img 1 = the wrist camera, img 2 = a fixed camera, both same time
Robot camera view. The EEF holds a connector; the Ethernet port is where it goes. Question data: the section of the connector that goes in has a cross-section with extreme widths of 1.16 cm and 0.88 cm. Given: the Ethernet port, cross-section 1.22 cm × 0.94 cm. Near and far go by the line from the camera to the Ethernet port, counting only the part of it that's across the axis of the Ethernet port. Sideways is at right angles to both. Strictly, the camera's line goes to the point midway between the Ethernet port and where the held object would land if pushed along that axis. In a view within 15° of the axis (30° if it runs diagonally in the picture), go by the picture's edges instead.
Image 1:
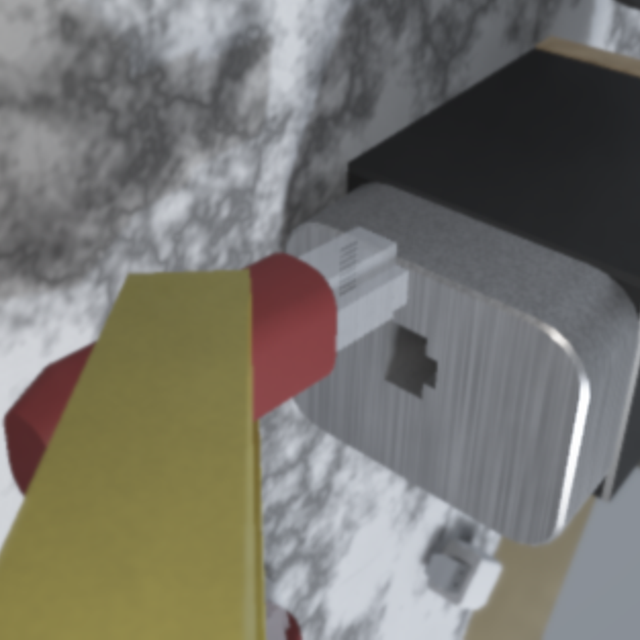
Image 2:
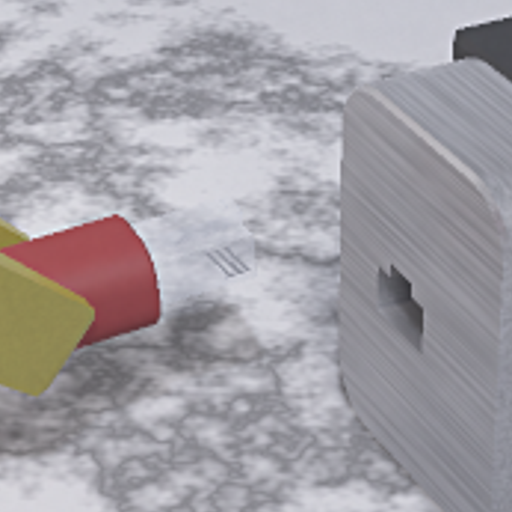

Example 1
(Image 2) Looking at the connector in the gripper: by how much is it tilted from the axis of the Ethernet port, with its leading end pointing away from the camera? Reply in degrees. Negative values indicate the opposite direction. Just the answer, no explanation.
-5
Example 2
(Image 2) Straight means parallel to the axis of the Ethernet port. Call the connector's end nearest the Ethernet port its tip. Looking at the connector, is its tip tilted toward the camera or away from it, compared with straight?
toward
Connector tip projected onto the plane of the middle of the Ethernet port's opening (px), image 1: (425, 234)
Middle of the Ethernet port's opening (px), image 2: (399, 309)
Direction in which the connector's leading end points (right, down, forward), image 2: [0.90, -0.27, 0.33]
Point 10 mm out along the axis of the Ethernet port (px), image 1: (367, 392)
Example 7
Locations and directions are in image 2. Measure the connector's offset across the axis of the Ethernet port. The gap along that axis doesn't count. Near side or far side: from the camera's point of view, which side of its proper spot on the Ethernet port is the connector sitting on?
Far side
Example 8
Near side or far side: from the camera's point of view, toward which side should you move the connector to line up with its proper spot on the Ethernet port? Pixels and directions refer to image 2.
Near side
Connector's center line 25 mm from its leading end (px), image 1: (244, 345)
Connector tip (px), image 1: (377, 271)
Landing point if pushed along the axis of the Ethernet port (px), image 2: (316, 216)
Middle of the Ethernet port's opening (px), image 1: (405, 359)
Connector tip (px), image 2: (240, 236)
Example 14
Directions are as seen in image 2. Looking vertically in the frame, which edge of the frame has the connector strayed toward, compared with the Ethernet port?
The top edge
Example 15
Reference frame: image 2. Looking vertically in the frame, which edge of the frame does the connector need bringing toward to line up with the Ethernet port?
The bottom edge
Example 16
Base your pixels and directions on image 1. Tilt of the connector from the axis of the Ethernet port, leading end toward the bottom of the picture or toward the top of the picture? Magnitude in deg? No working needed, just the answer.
6° down
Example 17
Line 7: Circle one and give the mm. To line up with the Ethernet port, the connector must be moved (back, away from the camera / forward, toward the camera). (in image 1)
Back, away from the camera, 21 mm
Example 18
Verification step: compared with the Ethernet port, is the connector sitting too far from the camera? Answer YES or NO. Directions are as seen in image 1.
NO
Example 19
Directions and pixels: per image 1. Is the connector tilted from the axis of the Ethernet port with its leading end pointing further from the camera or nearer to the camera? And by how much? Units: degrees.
0°
